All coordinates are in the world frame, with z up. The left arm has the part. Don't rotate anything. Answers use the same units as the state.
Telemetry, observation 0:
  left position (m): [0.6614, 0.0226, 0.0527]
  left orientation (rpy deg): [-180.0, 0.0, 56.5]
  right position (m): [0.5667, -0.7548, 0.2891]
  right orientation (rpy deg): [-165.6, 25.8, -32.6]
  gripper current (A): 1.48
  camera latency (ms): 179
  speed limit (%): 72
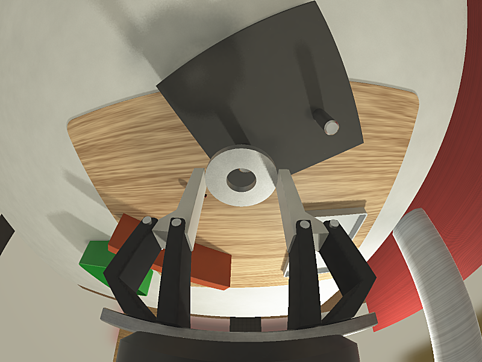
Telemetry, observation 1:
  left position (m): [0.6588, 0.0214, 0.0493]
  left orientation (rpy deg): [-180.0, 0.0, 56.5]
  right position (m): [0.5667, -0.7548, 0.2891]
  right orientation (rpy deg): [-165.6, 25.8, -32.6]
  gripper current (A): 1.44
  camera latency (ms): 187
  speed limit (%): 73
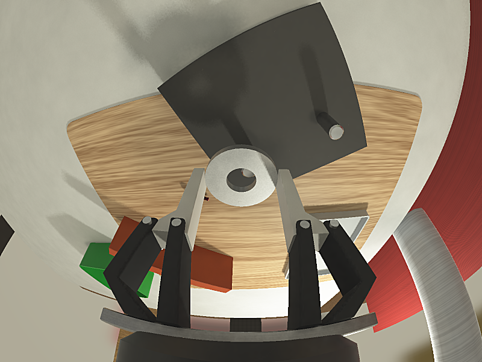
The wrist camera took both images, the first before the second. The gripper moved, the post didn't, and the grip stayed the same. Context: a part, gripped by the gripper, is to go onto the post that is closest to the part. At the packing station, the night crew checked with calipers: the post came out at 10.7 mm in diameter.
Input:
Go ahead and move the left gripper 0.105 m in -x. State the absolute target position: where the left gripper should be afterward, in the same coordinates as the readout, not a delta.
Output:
[0.5538, 0.0214, 0.0493]

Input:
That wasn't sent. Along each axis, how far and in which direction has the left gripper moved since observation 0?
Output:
[-0.0026, -0.0012, -0.0034]

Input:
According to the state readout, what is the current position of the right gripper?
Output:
[0.5667, -0.7548, 0.2891]

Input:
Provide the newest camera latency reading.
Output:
187 ms
